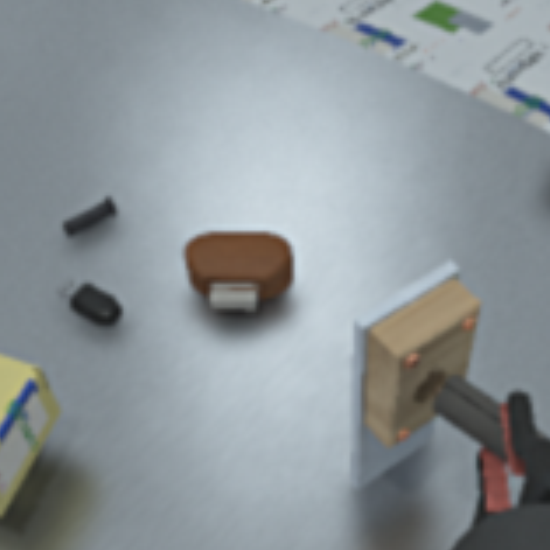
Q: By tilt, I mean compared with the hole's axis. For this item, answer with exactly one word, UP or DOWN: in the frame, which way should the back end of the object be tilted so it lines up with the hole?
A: DOWN

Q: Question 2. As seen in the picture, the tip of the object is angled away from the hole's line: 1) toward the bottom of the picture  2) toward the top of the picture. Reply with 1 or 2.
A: 1

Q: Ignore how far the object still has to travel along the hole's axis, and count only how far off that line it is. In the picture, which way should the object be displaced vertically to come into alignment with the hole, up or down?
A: Down

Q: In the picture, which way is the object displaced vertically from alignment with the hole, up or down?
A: Up

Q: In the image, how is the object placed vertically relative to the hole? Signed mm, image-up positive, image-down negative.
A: +2 mm

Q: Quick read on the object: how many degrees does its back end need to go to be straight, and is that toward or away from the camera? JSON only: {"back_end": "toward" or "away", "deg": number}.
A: {"back_end": "toward", "deg": 10.8}
